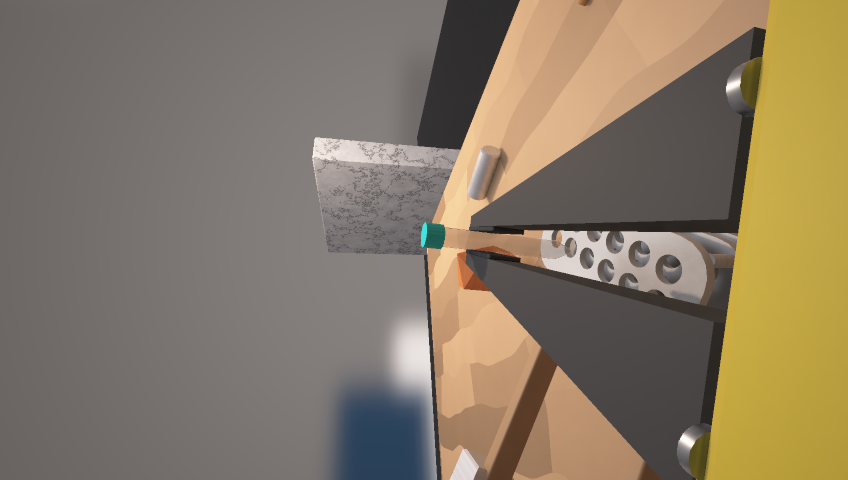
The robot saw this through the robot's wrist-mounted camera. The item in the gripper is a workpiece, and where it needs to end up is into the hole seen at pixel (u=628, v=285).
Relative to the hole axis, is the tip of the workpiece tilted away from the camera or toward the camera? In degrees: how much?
2 degrees away

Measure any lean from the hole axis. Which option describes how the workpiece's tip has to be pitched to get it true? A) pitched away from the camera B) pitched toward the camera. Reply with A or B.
B

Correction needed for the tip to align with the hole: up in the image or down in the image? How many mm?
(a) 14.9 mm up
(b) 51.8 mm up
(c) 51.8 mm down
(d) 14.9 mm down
d

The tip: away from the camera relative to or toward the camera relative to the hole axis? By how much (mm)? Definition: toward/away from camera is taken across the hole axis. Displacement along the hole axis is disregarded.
4.4 mm away

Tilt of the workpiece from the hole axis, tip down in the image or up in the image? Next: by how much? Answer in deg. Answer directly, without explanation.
4 degrees down

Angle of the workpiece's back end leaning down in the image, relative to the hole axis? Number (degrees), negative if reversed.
-4

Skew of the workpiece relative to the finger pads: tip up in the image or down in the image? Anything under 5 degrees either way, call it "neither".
neither

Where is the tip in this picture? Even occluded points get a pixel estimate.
(569, 251)

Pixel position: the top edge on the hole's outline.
(627, 272)

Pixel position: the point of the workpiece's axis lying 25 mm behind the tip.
(519, 245)

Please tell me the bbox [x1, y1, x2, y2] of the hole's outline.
[618, 272, 638, 298]

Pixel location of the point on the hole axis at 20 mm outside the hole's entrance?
(588, 285)

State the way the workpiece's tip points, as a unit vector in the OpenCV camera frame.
[0.97, 0.11, 0.22]

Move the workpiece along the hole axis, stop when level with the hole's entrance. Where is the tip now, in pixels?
(620, 253)

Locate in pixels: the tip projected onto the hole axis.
(576, 285)
